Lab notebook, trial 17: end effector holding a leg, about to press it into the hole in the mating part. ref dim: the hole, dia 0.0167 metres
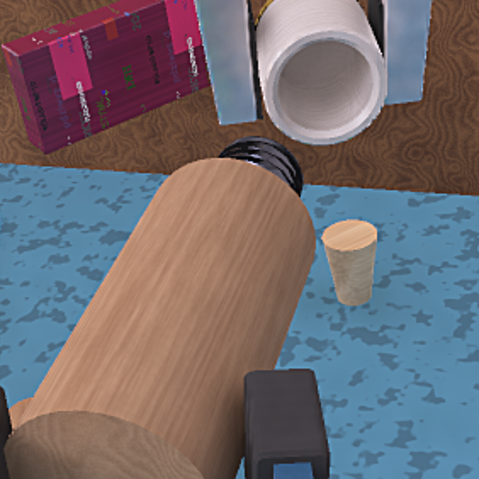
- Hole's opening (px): (326, 89)
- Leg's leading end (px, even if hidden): (259, 176)
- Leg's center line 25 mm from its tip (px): (222, 255)
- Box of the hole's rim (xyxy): [278, 43, 374, 133]
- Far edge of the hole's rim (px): (334, 132)
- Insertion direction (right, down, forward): [-0.07, -0.65, 0.75]
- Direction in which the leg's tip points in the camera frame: [0.25, -0.62, 0.74]
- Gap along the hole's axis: 11 mm
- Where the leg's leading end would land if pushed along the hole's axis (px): (254, 143)
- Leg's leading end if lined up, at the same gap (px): (335, 120)
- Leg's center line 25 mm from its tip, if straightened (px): (273, 260)
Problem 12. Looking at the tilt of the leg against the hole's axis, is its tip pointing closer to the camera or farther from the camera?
Farther
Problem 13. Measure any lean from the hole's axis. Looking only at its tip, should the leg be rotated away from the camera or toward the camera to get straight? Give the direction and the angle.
Toward the camera, 5.1°
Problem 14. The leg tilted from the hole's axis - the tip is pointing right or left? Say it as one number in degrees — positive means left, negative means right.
-17.4
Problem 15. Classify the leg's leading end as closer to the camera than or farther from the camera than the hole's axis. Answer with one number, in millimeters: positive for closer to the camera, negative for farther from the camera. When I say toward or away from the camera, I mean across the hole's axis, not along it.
-7
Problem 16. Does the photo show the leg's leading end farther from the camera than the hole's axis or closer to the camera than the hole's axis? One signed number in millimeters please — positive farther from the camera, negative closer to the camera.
7
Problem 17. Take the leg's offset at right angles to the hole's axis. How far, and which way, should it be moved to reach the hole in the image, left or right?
14 mm right
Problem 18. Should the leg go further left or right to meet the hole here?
right
